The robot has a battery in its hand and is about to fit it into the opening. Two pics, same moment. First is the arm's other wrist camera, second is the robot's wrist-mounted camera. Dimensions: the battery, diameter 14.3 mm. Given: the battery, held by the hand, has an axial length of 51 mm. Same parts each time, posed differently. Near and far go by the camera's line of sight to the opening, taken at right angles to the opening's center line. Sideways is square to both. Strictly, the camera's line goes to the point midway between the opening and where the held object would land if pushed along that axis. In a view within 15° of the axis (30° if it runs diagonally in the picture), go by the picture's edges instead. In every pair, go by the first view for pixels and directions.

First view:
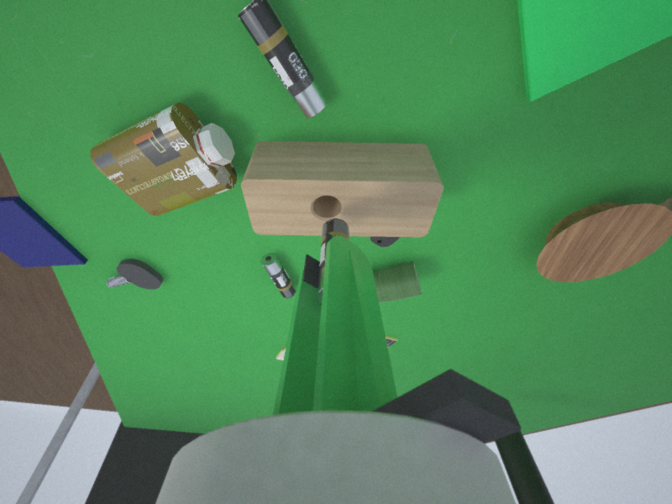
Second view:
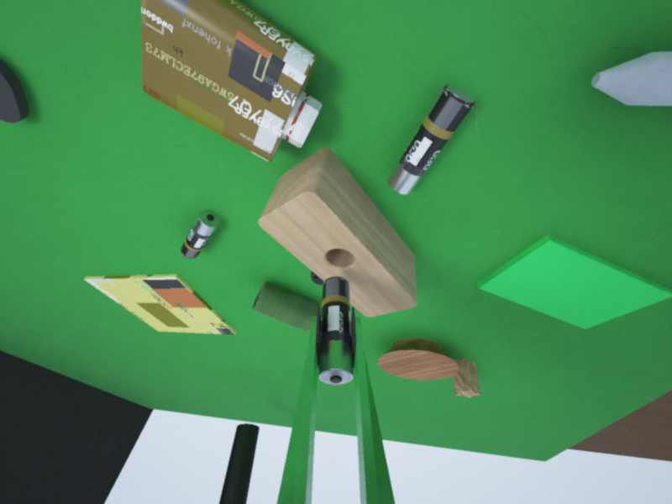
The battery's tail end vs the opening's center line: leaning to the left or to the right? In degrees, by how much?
0°

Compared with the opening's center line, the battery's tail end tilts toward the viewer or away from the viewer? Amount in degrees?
11° toward

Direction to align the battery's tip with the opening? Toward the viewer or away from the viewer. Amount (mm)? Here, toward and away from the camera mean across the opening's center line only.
3.8 mm toward

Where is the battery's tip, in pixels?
(335, 229)

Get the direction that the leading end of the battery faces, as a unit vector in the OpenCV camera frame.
[0.00, -0.60, 0.80]

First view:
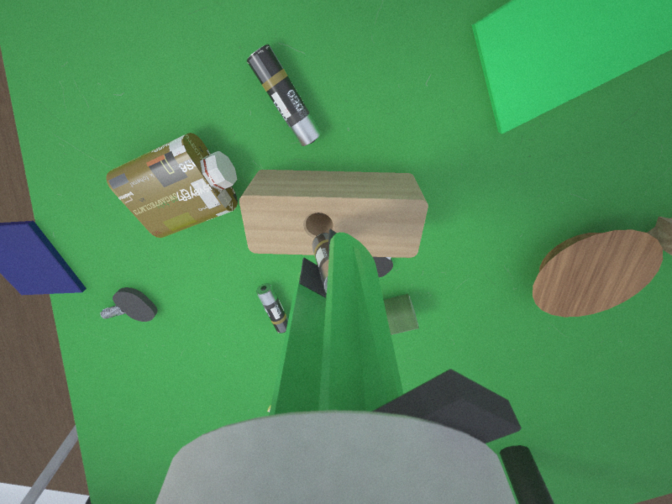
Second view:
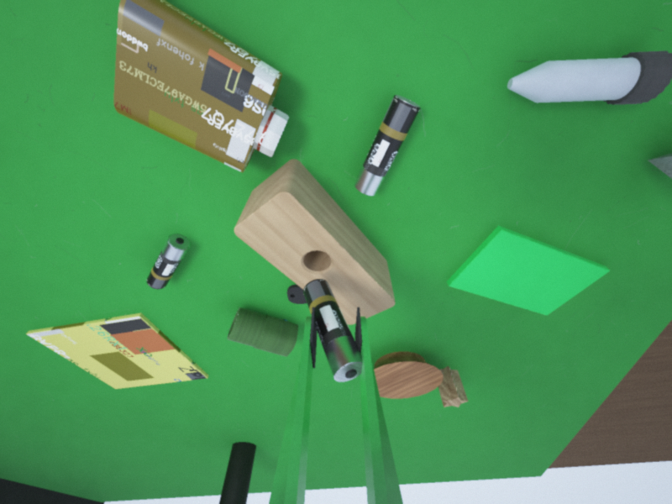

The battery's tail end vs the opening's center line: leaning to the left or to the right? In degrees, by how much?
9° right

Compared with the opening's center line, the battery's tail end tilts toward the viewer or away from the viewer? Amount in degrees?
17° toward

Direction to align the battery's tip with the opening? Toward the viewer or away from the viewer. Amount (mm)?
2.9 mm toward

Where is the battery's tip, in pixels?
(324, 245)

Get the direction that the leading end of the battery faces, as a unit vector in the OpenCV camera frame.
[-0.17, -0.33, 0.93]

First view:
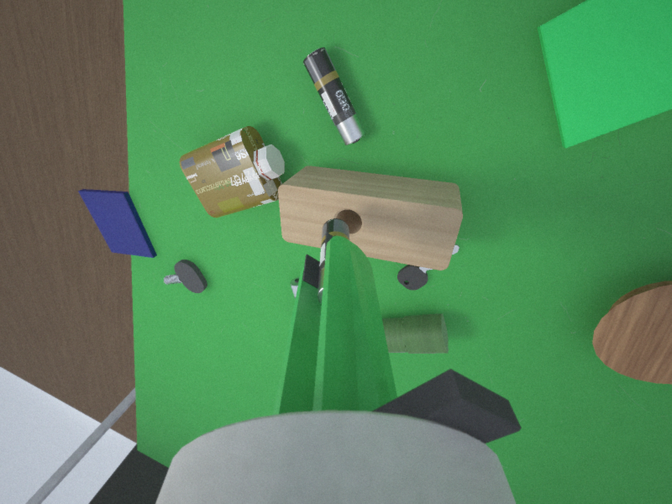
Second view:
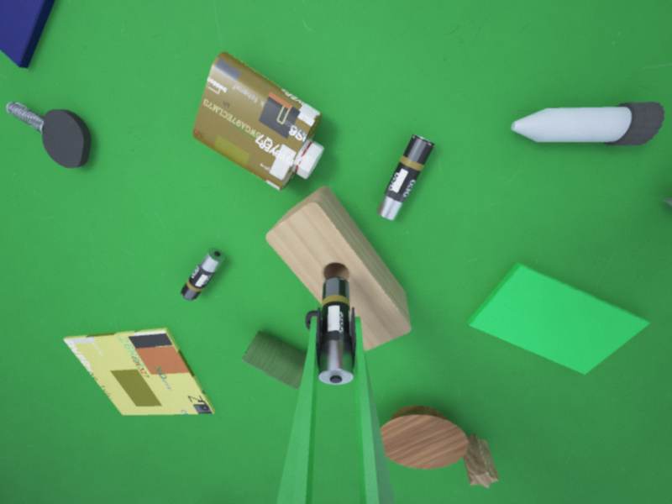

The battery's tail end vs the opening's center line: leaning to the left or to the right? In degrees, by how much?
17° right

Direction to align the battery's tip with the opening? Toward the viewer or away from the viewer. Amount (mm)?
3.0 mm away

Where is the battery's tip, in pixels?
(335, 229)

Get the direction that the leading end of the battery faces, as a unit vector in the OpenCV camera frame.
[0.00, -0.60, 0.80]

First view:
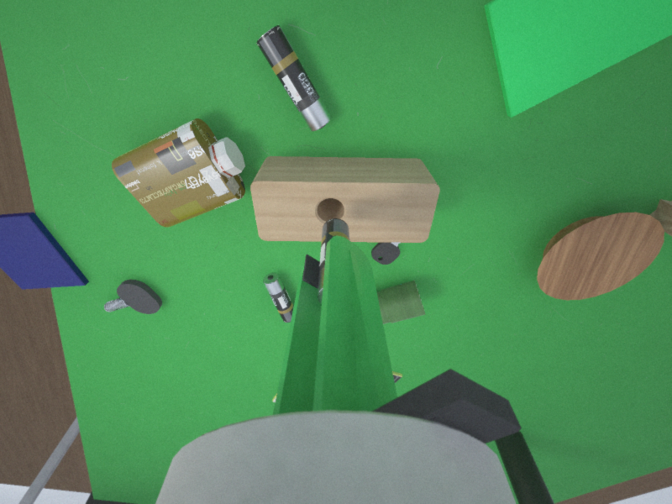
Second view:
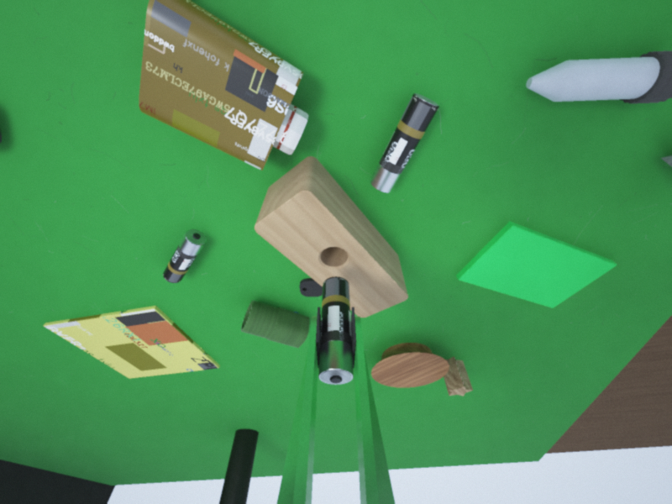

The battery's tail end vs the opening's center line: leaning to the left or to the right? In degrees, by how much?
0°

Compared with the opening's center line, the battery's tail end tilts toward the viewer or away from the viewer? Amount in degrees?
0°

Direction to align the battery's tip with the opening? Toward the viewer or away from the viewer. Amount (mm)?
0.8 mm toward

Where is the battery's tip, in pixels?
(335, 229)

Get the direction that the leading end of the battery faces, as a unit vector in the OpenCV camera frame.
[0.00, -0.60, 0.80]

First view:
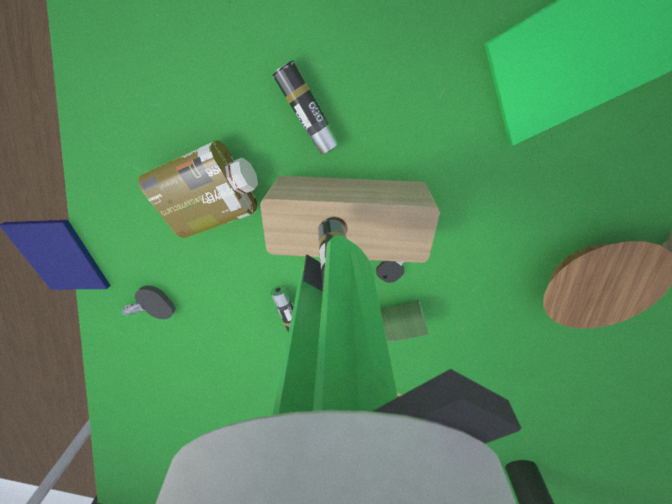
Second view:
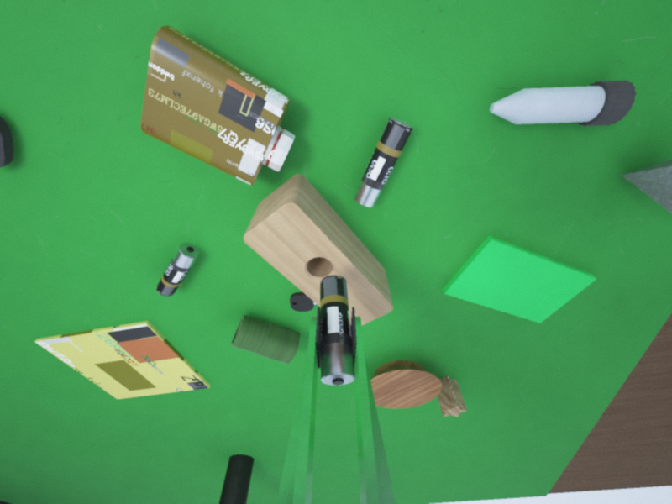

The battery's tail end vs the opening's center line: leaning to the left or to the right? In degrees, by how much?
10° right

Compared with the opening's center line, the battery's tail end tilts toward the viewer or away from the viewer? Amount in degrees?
3° away

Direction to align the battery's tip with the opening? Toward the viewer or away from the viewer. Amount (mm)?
11.0 mm away

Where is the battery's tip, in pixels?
(331, 229)

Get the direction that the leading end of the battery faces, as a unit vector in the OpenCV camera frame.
[-0.09, -0.61, 0.79]

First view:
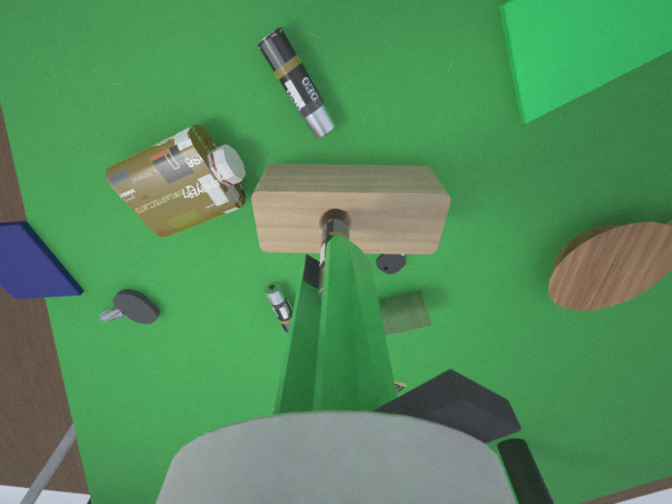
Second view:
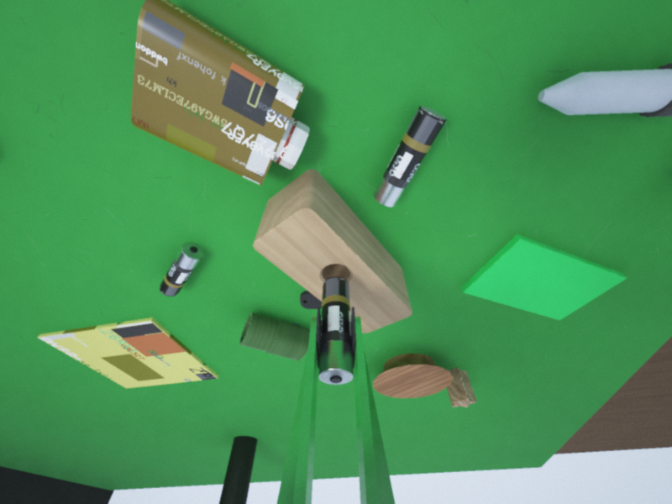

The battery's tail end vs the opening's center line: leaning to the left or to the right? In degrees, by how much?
0°

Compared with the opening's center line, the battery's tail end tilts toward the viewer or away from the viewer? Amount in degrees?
0°

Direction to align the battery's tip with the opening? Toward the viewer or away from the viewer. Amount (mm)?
0.0 mm

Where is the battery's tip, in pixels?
(335, 229)

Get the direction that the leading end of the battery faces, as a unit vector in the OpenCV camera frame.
[0.00, -0.60, 0.80]
